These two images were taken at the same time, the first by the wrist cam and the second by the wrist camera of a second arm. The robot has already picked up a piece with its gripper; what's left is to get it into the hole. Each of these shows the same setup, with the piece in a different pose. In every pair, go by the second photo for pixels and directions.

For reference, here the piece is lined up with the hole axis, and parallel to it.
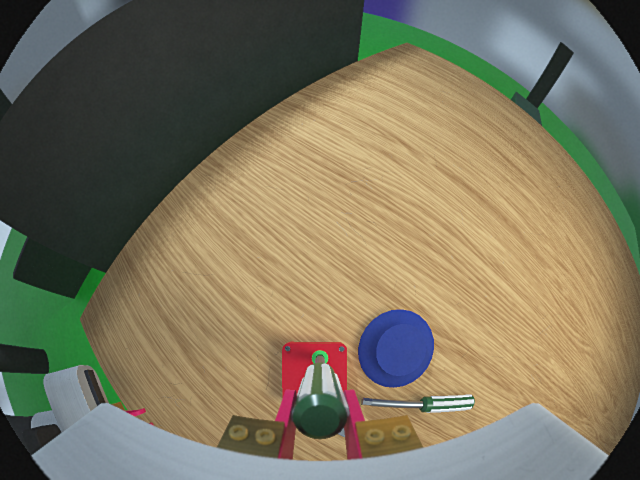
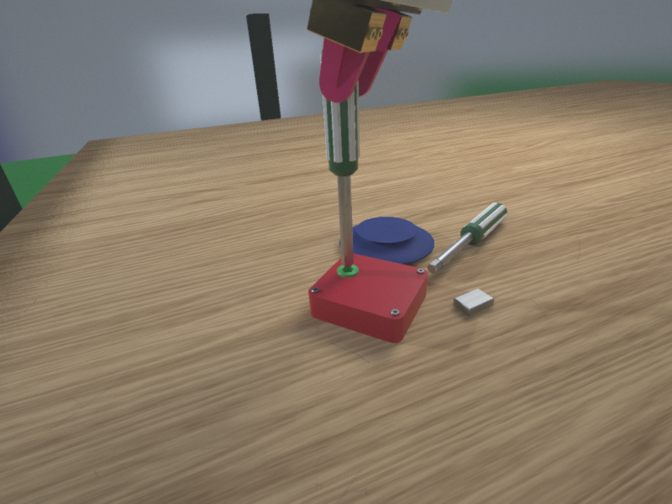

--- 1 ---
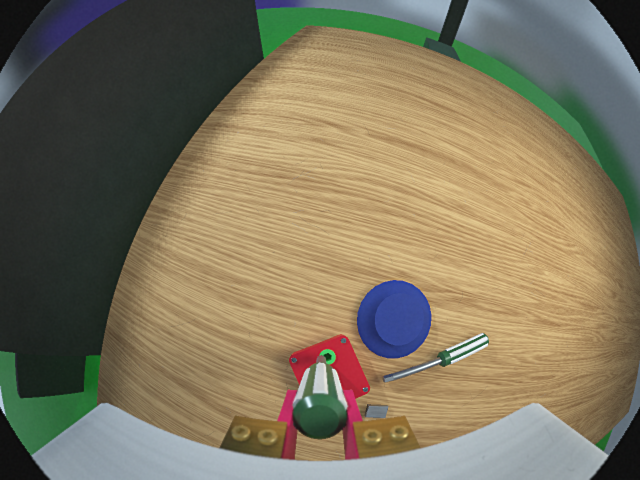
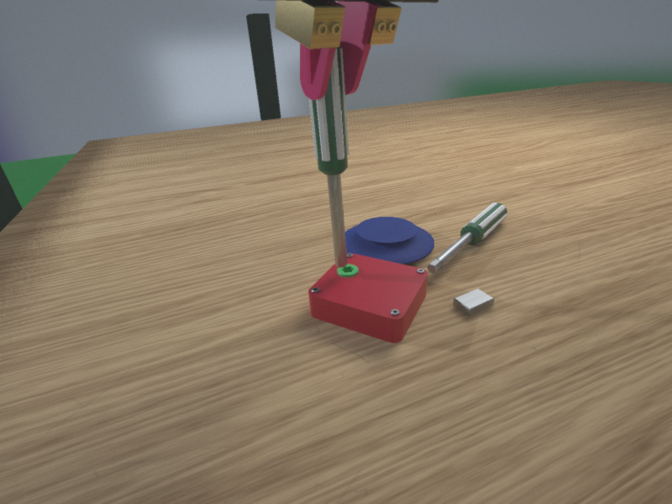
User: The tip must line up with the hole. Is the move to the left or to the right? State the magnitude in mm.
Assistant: 4 mm right
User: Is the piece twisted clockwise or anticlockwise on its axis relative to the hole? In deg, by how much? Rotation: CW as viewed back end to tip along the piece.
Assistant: 2 degrees clockwise
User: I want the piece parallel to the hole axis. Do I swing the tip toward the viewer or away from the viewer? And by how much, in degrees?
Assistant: 0 degrees
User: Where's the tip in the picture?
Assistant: (341, 265)
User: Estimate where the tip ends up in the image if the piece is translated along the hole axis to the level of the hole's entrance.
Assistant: (341, 272)
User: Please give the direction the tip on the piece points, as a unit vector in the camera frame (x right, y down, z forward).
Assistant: [0.08, 0.88, 0.47]
